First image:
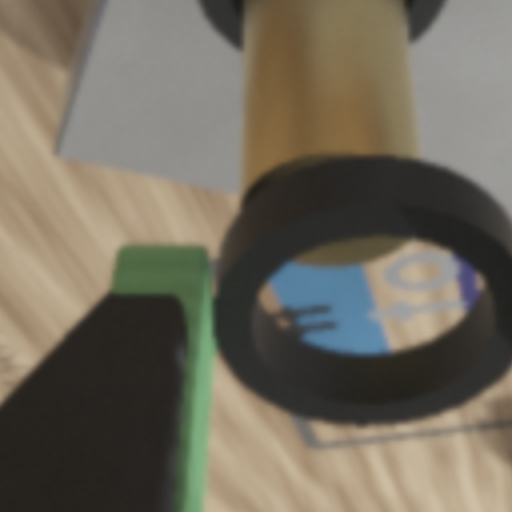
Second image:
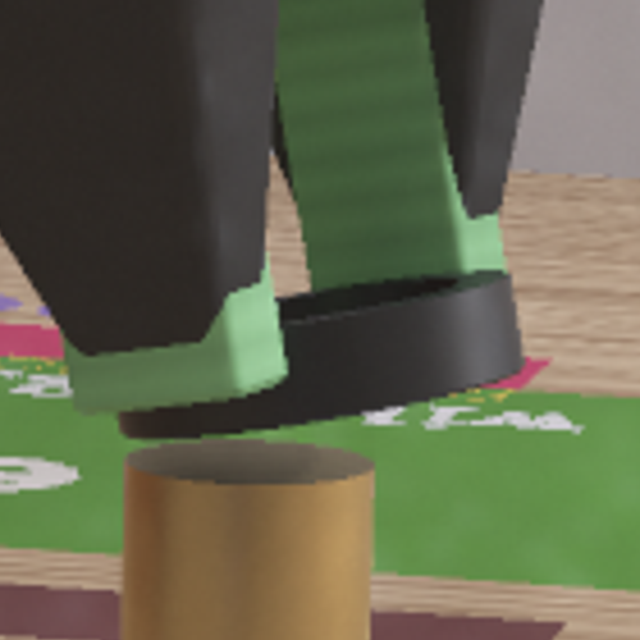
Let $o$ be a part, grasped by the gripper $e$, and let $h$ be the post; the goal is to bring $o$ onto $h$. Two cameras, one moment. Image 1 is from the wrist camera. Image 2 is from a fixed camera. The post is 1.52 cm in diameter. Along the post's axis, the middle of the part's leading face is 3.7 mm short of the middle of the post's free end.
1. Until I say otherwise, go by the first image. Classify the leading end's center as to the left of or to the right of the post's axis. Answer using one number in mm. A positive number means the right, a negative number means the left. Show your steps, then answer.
Leading end at (370, 275), post at (333, 214)
Gap along the axis ≈ 3.7 mm
Pushed straight on, it lands at (368, 239)
Its miss has a component of 33.7 px to the right
Scale that way ≈ 12.23 px/mm
Offset = 33.7 / 12.23 = 2.8 mm
=> 2.8
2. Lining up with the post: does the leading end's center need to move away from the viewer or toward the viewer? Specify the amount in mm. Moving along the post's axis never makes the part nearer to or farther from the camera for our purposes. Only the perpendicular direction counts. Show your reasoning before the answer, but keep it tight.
The first image: leading end at (370, 275), post at (333, 214)
The second image: leading end at (324, 401), post at (250, 461)
Let g be the gap along the axis, d the offset away from the first image's camera, and s the offset to the right in the first image
s ≈ 2.8 mm
In the first image it looks 5.1 mm out along the axis: 0.79 g + 0.61 d - 0.01 s = 5.1
In the second image it looks 4.4 mm across the axis (right is positive): 0.92 d + 0.39 s = 4.4
Solving: g = 3.7 mm, d = 3.6 mm
=> 3.6 mm toward
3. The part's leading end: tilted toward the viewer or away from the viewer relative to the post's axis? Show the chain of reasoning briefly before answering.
If it were straight, the part would be seen about 56° from end-on
It's seen about 44° from end-on
Its rear end leans 56 - 44 = 12° toward the viewer, so its leading end points away from the viewer
=> Away
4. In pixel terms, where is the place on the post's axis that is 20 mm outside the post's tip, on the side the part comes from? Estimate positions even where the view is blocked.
(341, 437)
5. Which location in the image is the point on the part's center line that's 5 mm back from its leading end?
(373, 318)
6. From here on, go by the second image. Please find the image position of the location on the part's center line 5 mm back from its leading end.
(310, 321)
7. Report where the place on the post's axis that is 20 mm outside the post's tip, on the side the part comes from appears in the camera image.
(258, 137)
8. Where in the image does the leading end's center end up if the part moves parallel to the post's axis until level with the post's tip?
(322, 460)
